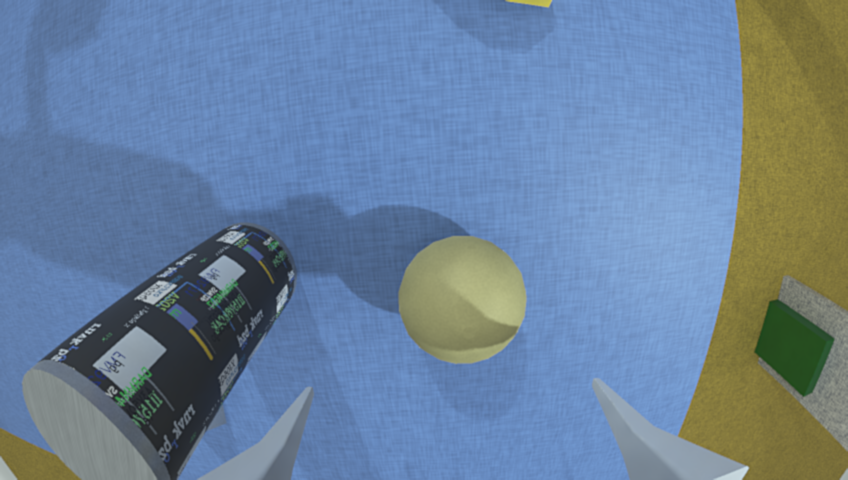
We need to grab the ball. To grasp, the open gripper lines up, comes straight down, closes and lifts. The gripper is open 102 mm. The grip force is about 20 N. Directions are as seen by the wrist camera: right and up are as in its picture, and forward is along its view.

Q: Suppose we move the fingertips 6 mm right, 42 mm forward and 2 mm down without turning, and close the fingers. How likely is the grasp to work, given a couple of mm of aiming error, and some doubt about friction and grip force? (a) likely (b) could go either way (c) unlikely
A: c

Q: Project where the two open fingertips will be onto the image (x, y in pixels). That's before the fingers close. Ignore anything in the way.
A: [350, 361] and [568, 354]

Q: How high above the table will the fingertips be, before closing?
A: 34 mm
